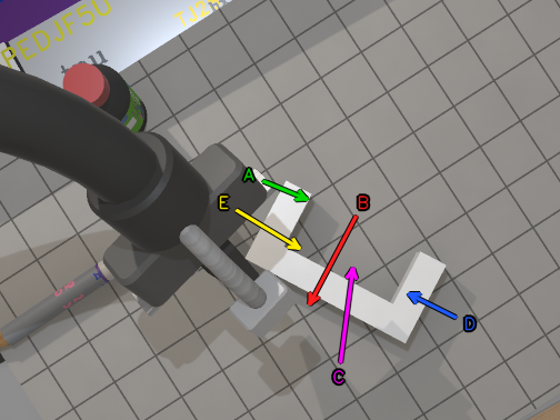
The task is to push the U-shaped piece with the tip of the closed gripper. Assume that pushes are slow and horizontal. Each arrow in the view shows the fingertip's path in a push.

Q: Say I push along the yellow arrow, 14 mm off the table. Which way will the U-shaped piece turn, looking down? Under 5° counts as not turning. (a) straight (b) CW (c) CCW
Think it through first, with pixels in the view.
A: The push goes from (237, 210) to (298, 247).
In the view, it goes mostly right.
The center of mass is at (339, 272).
The push's line passes through the center of mass.
Pushing right, through the center of mass, slides it with almost no turn.
Answer: a
